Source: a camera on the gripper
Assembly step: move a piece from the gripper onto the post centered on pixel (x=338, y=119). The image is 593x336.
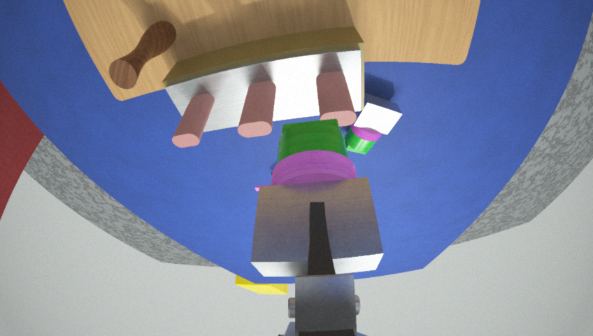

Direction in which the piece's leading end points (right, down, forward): [0.01, -0.73, 0.68]
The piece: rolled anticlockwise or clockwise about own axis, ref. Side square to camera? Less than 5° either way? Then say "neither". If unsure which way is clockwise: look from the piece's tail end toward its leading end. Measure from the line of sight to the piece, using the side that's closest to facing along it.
neither
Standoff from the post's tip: 2.68 cm
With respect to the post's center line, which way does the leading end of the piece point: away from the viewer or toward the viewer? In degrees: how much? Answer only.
5° away
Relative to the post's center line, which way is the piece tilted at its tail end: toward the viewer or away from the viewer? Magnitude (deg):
5° toward
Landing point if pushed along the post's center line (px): (309, 105)
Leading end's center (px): (311, 134)
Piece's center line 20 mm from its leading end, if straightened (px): (312, 161)
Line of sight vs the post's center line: 42°
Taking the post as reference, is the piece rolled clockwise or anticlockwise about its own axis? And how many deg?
1° clockwise
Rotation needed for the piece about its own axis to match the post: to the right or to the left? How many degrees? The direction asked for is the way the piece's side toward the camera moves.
1° left
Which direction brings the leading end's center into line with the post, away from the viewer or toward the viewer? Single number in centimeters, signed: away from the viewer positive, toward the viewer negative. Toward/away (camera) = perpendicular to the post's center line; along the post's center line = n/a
1.52
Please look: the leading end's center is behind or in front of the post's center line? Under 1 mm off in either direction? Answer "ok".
In front
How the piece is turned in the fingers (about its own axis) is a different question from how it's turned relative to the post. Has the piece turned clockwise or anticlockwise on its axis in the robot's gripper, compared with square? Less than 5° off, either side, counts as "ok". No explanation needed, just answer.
Anticlockwise
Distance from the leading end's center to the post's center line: 2.34 cm
